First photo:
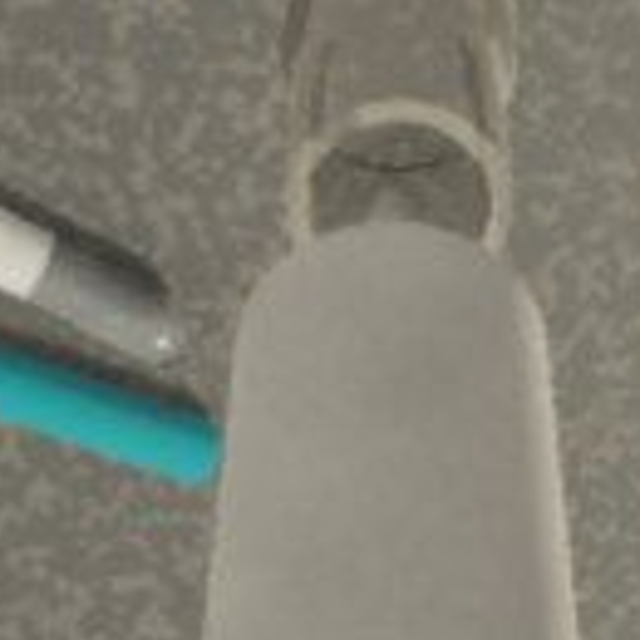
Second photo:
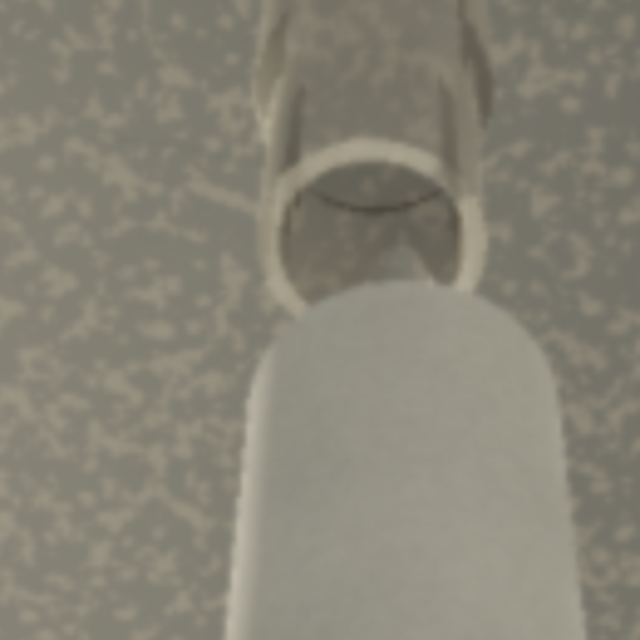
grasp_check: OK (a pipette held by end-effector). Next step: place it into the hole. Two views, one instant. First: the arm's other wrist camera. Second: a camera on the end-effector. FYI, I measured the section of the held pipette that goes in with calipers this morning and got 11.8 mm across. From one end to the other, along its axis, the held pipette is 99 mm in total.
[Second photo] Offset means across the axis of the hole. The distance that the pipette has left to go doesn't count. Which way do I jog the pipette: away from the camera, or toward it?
away
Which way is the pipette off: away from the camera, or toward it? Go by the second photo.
toward
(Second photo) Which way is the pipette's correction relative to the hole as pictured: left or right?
Left
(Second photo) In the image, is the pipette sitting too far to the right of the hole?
Yes
